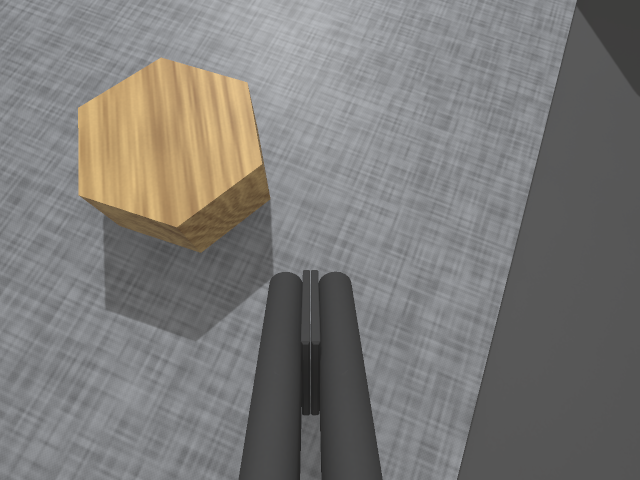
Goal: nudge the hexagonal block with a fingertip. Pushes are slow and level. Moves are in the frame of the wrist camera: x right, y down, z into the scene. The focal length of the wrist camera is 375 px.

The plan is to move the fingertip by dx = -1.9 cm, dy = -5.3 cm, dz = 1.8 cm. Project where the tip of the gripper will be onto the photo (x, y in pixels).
(251, 122)

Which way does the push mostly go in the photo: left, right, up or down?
up

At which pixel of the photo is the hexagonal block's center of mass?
(181, 156)

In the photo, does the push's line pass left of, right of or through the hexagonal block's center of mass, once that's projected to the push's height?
Right of it

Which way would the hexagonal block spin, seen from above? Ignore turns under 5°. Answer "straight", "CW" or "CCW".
CCW

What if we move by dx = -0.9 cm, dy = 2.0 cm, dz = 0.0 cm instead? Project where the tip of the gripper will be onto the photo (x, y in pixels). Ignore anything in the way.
(275, 381)

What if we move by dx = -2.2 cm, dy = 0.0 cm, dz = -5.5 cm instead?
(103, 386)
